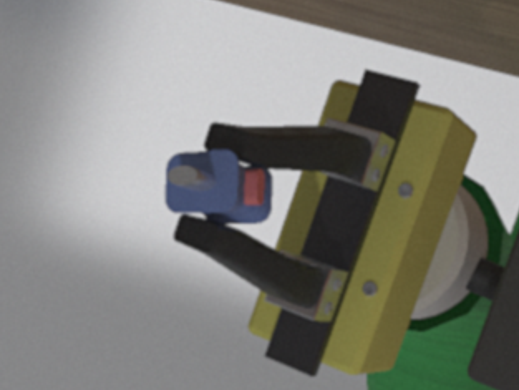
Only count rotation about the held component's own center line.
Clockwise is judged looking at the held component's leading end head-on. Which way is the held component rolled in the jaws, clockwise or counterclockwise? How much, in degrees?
19.0° counterclockwise
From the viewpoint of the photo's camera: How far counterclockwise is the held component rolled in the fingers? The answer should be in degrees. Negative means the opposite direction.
+19.0
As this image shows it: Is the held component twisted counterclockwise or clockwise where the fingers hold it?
Counterclockwise
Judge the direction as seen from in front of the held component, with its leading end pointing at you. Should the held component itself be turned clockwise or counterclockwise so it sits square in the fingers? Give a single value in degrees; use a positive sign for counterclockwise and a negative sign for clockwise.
-19.0
